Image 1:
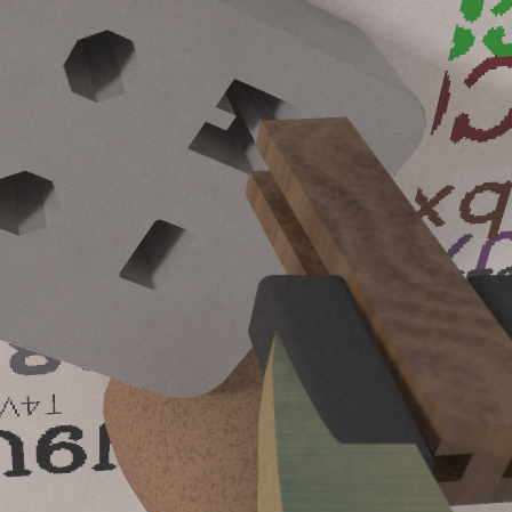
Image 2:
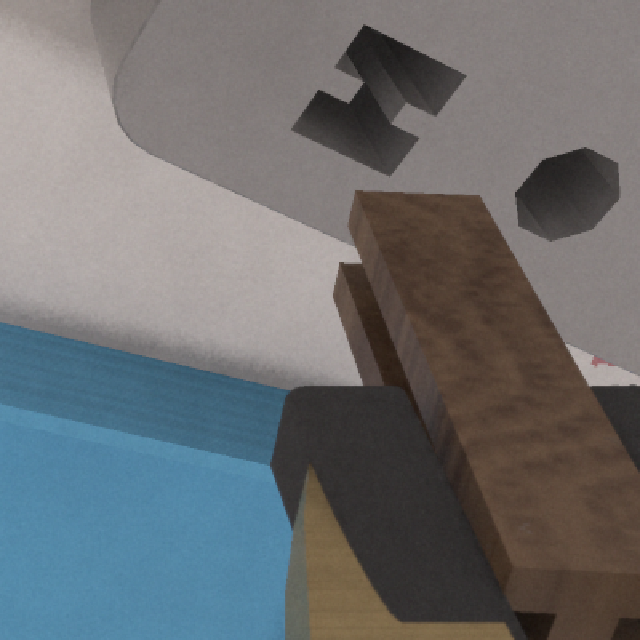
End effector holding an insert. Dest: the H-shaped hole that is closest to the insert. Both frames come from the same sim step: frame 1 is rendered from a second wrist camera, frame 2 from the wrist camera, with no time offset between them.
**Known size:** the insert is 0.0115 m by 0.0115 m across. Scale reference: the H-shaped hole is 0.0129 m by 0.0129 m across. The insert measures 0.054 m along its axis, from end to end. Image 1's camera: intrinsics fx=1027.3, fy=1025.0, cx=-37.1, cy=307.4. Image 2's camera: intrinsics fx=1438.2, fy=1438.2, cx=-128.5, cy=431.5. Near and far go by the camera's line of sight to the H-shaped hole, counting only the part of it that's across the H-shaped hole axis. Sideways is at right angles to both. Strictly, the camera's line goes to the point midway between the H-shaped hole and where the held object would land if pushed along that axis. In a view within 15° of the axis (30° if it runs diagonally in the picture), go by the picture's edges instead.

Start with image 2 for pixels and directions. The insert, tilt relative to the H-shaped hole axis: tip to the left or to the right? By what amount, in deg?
right, 2°

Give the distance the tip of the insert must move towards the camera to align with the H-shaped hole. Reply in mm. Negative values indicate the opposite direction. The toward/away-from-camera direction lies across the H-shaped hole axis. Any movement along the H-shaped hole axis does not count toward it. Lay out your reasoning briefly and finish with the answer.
Image 2: tip at x=404, y=247, H-shaped hole at x=377, y=103
Image 1: tip at x=294, y=156, H-shaped hole at x=245, y=129
Let g be the gap along the axis, d the offset away from image 2's camera, and s the offset to the right in image 2
s ≈ -4.5 mm
In image 2 it looks 13.2 mm out along the axis: 0.5 g + 0.87 d + 0.02 s = 13.2
In image 1 it looks 6.1 mm out along the axis: 0.54 g - 0.84 d + 0.08 s = 6.1
Solving: g = 18.9 mm, d = 4.4 mm
Answer: +4.4

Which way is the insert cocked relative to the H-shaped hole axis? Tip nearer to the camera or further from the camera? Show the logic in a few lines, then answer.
Tip at x=404, y=247
50 mm back along its center line: x=559, y=593
If it were straight, that would be at x=600, y=611
The difference has a component of 31.5 px nearer to the camera
At about 10.03 px/mm, that's 31.5 / 10.03 = 3.1 mm
Its back end leans asin(3.1 / 50) = 4° that way, so its tip points further from the camera
Answer: further

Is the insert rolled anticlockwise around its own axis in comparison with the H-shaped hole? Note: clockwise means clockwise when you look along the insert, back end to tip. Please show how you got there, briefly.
Across its tip, its midline runs from x=343, y=244 to x=465, y=249
Matched to the H-shaped hole, that would run from x=353, y=222 to x=453, y=271
So it's rolled about 25° anticlockwise
Answer: yes

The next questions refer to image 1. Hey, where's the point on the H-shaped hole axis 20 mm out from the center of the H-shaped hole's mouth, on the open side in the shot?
x=280, y=200

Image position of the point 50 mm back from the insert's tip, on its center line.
x=465, y=431

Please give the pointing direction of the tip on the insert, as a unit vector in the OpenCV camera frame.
[-0.09, -0.65, 0.76]

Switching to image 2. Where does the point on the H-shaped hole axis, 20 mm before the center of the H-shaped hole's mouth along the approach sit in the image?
x=432, y=194

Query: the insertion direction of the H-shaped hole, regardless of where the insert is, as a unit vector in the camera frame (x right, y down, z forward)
[0.02, -0.61, 0.79]

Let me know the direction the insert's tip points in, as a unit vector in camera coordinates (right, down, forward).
[0.09, -0.58, 0.81]

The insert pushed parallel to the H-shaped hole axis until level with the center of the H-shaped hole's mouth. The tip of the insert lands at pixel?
x=356, y=158

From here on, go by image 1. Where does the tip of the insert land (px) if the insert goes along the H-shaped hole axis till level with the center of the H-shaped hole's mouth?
x=259, y=91

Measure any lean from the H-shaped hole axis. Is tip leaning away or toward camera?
toward

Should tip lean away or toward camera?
away

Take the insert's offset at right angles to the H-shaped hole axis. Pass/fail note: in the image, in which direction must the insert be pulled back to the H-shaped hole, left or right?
Left

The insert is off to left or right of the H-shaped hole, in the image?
Right

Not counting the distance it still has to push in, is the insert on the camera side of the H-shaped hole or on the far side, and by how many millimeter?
On the camera side, 4.8 mm.

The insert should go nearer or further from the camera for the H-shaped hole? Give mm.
Further, 4.8 mm.
